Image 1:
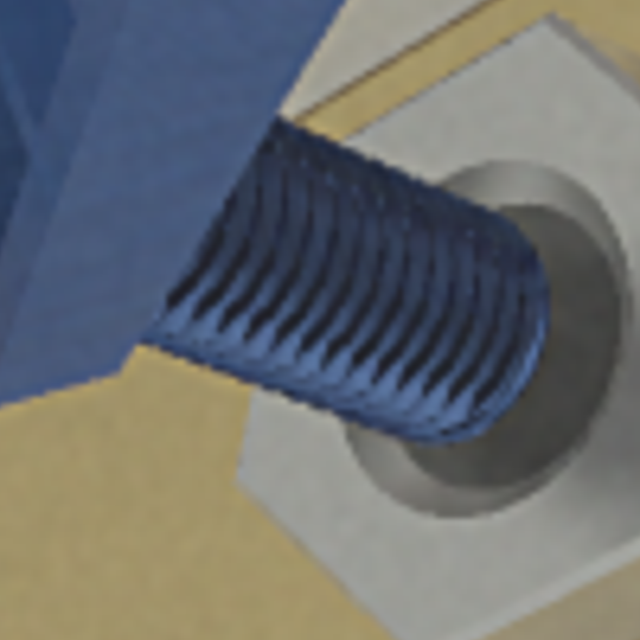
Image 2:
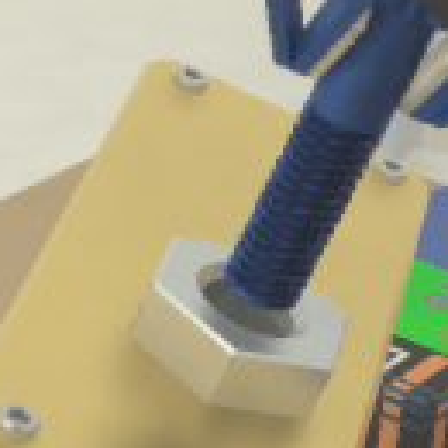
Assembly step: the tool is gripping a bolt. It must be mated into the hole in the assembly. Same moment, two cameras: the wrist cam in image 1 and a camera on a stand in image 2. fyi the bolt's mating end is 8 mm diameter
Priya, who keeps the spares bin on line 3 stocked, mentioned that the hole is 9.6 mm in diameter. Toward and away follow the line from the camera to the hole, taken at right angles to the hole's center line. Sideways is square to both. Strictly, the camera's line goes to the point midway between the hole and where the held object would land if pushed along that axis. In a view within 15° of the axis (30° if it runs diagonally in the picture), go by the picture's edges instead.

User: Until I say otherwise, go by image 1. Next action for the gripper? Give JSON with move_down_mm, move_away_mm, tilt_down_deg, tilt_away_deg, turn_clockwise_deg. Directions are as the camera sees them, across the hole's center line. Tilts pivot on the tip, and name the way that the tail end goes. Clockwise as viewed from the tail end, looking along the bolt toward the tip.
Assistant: {"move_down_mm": 0.0, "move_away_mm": 0.0, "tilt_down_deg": 0, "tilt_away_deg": 0, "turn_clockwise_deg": 0}
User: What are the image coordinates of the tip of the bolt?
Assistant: [455, 330]
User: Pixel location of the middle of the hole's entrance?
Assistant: [479, 339]
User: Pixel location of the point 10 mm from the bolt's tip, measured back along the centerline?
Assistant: [273, 256]
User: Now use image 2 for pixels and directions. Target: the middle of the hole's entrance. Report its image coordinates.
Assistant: [253, 299]
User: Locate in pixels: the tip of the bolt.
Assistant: [259, 288]
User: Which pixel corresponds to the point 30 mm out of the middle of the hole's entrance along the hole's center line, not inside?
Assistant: [384, 38]
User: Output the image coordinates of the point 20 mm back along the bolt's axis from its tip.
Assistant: [345, 116]
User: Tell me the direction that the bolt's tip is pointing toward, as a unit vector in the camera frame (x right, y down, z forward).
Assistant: [-0.32, 0.80, 0.50]
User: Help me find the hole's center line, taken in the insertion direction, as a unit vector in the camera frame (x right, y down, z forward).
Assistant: [-0.32, 0.80, 0.50]
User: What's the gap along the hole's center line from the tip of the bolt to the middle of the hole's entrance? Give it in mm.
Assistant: 1.4 mm
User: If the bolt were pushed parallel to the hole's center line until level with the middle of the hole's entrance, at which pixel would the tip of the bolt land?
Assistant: [253, 299]
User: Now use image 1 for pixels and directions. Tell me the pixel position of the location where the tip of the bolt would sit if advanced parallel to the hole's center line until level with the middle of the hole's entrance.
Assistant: [479, 339]
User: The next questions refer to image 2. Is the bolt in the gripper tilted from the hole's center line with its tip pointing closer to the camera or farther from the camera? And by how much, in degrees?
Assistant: 0 deg
